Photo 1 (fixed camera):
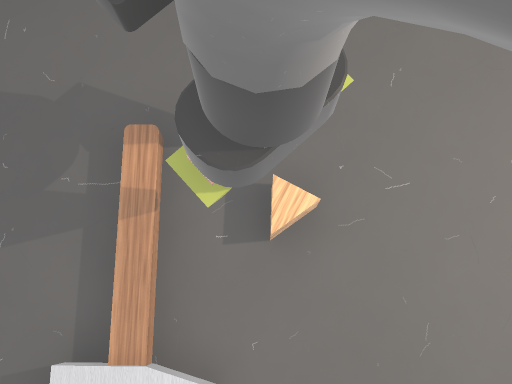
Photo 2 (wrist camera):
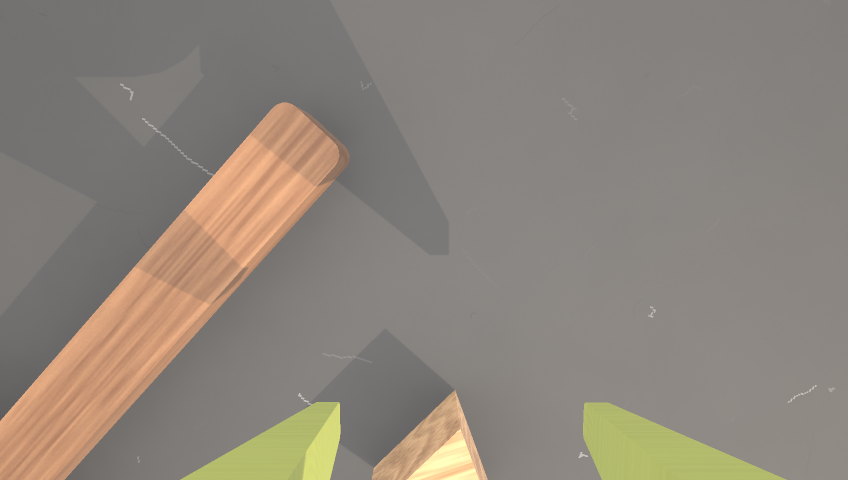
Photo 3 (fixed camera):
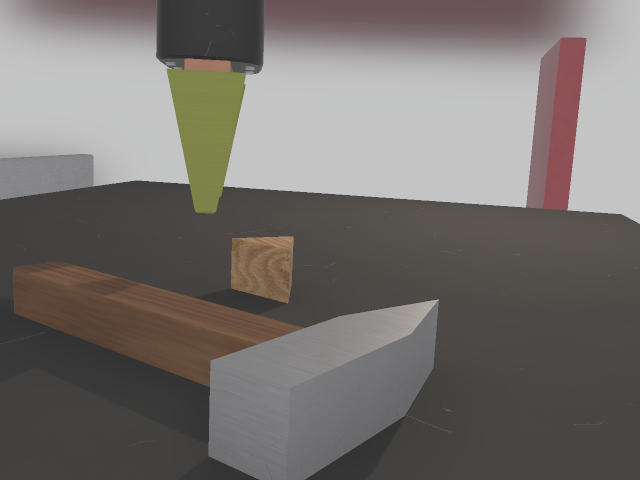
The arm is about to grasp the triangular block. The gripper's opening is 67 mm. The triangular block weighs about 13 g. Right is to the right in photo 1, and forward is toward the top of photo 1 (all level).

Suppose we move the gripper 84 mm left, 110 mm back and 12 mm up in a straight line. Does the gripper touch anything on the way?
No
